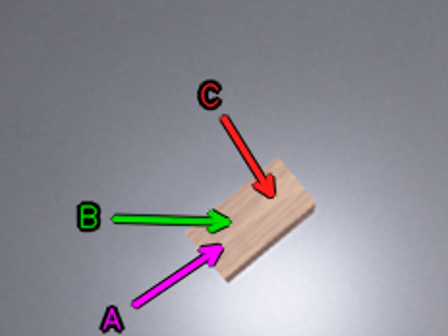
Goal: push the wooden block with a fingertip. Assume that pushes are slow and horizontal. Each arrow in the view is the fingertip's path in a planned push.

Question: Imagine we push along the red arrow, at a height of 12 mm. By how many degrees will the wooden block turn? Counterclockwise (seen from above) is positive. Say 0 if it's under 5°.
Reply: -17

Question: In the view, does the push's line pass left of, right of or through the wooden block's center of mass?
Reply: Right of it

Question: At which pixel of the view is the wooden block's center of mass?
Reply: (252, 222)

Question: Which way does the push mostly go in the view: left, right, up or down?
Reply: down
